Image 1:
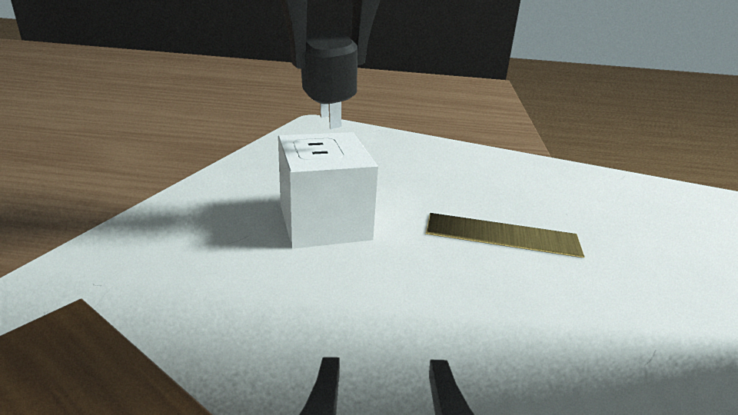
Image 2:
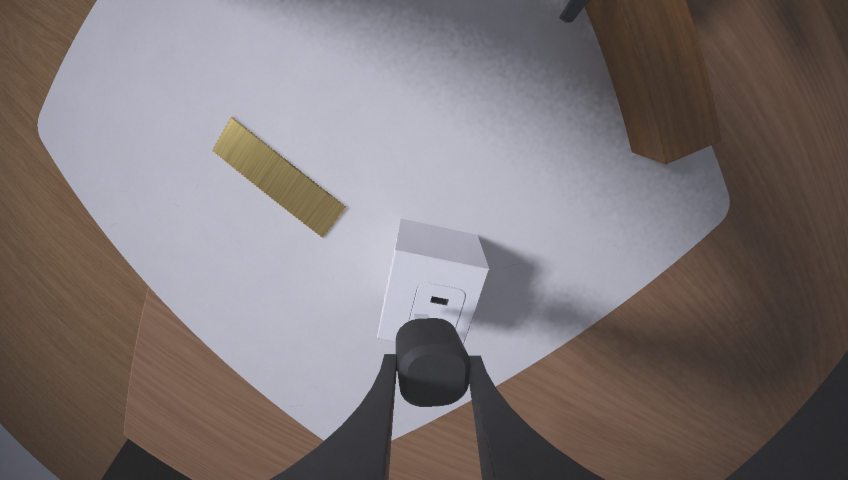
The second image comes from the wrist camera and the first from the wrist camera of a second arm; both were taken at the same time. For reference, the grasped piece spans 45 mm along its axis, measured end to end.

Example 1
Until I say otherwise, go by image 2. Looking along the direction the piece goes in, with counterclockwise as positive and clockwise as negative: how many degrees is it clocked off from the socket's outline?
11°
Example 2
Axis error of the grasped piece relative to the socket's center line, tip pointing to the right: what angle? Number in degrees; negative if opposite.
-8
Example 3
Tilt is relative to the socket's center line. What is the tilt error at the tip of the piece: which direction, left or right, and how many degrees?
Left, 8°
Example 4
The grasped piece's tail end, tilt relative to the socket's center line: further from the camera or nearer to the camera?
nearer
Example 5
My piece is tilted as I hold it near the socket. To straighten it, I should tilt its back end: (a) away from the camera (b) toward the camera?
a
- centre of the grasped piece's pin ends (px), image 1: (330, 122)
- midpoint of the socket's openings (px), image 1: (317, 148)
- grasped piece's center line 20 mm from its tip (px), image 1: (329, 88)
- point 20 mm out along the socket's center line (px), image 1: (317, 112)
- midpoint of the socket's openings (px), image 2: (436, 311)
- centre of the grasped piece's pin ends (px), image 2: (420, 327)
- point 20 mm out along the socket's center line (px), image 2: (437, 336)
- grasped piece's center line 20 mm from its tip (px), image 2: (426, 348)
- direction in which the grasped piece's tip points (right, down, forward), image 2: [-0.12, -0.20, 0.97]
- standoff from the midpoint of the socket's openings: 1.37 cm
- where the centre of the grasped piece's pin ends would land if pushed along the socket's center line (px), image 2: (421, 311)
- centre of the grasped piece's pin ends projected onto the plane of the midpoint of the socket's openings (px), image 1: (330, 146)
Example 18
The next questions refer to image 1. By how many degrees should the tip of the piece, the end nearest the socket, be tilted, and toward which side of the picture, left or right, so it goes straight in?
3° to the left
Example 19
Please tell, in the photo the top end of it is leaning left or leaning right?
left
